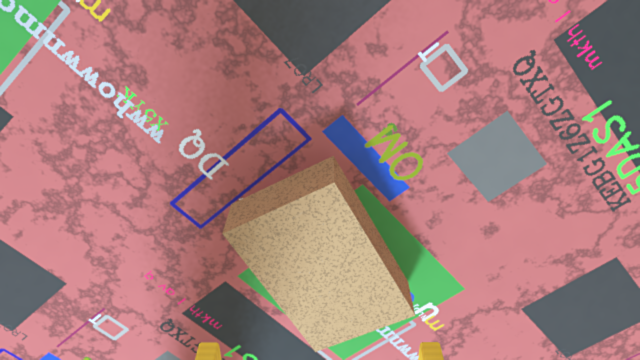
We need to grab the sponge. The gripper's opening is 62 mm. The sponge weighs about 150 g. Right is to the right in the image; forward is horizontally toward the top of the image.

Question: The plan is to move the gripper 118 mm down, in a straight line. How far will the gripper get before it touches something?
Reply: All the way

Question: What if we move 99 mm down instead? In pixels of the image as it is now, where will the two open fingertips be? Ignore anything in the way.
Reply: (258, 187) and (385, 186)

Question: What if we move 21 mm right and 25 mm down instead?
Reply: (291, 295) and (466, 294)

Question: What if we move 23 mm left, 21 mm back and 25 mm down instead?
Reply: (177, 335) and (340, 335)

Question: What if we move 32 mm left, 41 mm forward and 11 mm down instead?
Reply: (103, 222) and (316, 221)

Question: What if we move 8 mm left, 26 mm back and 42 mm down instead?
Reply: (226, 313) and (376, 312)

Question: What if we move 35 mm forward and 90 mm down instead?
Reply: (250, 129) and (392, 128)

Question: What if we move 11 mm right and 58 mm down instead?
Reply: (273, 238) and (422, 237)
